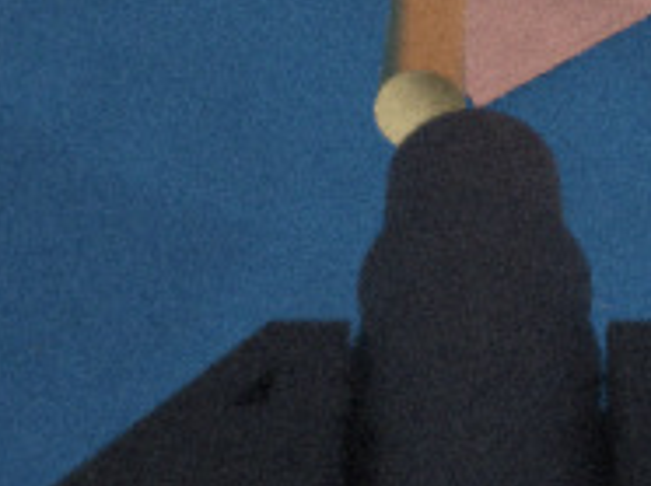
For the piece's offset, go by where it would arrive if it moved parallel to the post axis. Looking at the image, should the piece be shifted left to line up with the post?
Yes
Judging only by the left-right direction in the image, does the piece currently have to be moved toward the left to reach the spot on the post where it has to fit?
Yes
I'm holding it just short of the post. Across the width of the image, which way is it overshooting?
To the right.
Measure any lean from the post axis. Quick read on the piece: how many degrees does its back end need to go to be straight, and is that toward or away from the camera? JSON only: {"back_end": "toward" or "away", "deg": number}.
{"back_end": "toward", "deg": 2}
